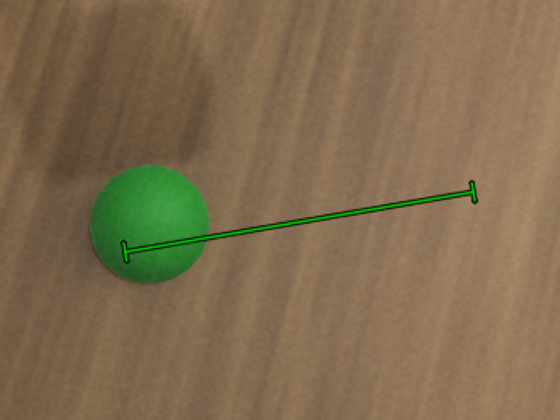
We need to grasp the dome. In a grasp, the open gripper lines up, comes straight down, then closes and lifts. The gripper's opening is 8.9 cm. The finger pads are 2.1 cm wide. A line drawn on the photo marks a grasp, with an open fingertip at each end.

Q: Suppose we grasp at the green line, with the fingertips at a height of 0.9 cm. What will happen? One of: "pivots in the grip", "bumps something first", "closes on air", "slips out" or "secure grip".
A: bumps something first
